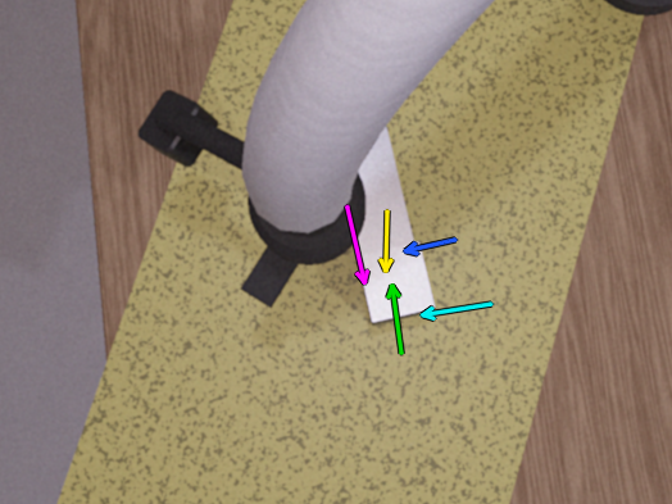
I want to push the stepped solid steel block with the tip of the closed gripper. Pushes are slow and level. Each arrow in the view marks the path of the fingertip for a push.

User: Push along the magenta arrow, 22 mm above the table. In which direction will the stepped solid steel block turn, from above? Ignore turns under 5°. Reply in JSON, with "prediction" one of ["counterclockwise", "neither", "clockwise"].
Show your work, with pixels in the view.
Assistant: The push goes from (347, 206) to (364, 282).
In the view, it goes mostly down.
The center of mass is at (386, 253).
The push's line passes left of the center of mass.
Pushing down, left of the center of mass, turns it counterclockwise.
Answer: {"prediction": "counterclockwise"}
